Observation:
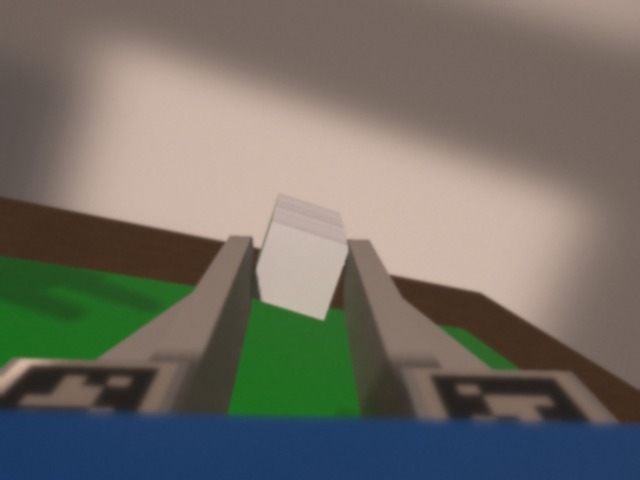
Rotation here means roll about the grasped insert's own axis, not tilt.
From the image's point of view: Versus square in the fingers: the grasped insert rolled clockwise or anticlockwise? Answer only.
clockwise
